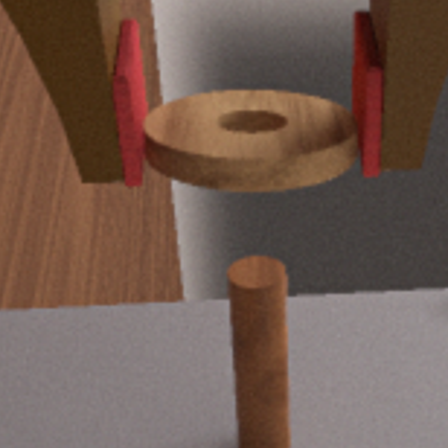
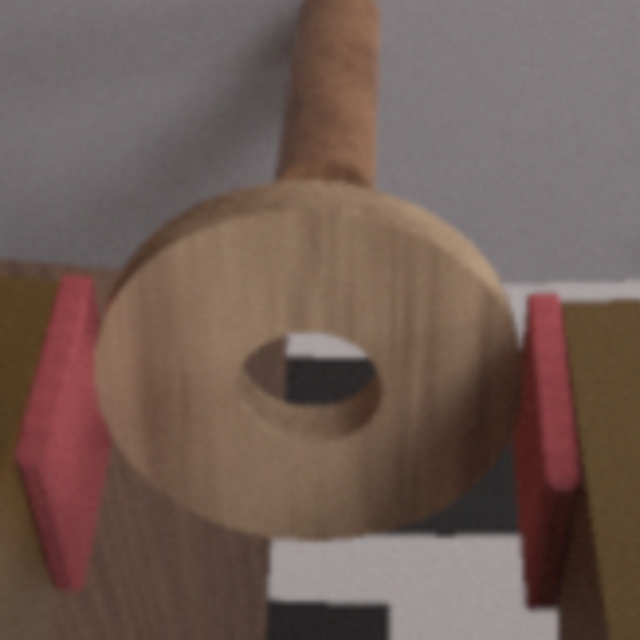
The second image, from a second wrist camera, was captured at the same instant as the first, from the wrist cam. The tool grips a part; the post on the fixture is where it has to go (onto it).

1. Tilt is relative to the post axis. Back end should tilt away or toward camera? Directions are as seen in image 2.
away
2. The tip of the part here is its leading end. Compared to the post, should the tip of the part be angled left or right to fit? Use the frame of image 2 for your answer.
Right.
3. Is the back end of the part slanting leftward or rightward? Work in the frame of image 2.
It slants rightward.
